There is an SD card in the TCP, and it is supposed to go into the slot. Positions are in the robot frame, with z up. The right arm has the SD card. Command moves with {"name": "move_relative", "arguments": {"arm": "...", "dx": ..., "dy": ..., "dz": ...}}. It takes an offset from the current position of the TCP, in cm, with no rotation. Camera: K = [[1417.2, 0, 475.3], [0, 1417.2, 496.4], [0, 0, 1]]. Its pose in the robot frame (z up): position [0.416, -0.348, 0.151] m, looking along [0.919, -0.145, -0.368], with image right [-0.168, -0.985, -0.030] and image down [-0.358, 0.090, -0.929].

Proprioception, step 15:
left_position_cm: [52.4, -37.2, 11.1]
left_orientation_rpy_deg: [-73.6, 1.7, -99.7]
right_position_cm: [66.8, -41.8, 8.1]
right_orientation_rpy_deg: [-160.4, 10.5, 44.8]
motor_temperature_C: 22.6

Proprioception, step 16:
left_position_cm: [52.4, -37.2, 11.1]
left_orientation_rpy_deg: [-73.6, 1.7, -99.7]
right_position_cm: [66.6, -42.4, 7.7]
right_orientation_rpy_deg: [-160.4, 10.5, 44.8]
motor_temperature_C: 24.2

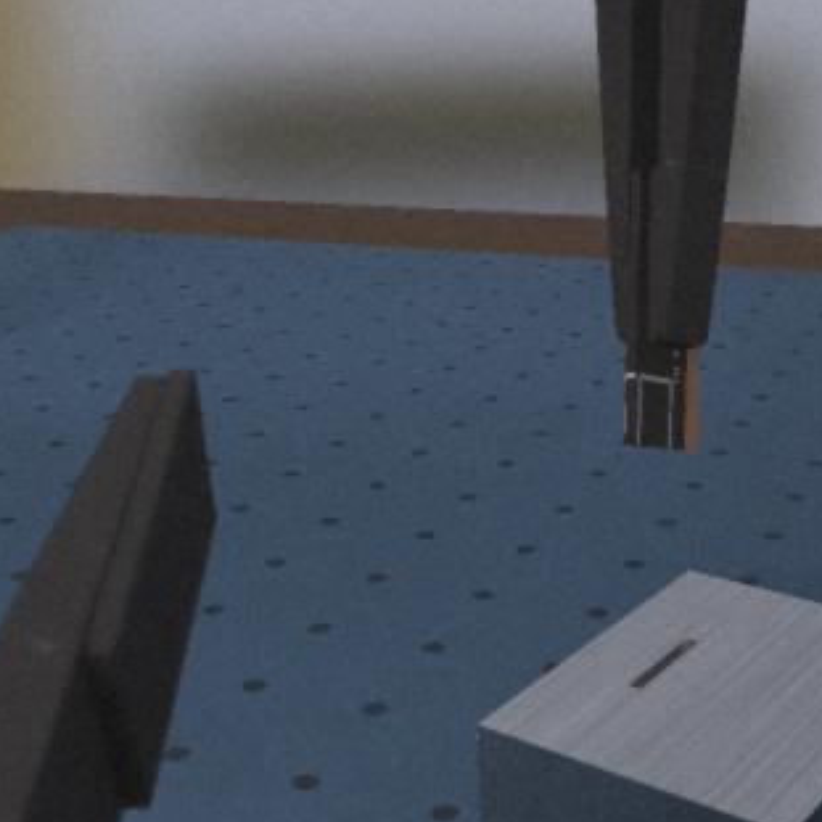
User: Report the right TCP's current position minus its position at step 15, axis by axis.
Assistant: [-0.2, -0.6, -0.4]
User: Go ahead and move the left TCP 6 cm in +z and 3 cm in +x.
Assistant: {"name": "move_relative", "arguments": {"arm": "left", "dx": 3.0, "dy": 0.0, "dz": 6.0}}
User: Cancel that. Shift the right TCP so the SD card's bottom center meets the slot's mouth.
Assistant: {"name": "move_relative", "arguments": {"arm": "right", "dx": 0.3, "dy": -0.2, "dz": -4.7}}
